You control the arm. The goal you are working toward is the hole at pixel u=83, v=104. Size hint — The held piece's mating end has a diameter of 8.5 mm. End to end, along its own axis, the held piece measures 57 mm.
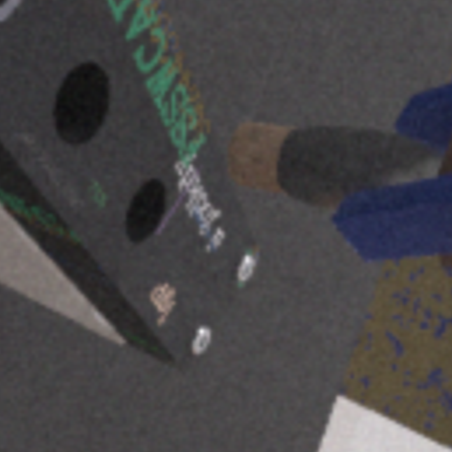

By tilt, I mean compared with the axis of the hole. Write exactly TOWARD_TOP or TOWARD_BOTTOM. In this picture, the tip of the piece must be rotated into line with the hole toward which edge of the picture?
TOWARD_TOP
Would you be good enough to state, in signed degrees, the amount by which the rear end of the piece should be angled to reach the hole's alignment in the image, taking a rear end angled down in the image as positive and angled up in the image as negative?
+10°
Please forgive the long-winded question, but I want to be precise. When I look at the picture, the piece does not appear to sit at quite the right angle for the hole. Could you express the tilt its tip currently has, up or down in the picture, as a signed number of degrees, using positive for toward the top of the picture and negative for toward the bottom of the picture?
-10°
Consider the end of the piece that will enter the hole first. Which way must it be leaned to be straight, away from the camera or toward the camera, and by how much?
Toward the camera, 6°
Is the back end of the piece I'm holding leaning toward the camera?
Yes.
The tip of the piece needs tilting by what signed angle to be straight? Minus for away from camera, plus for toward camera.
+6°
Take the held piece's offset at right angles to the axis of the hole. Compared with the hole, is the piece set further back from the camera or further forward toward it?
Further back
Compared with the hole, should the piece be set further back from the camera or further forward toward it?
Further forward
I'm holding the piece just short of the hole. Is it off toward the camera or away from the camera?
It's off away from the camera.
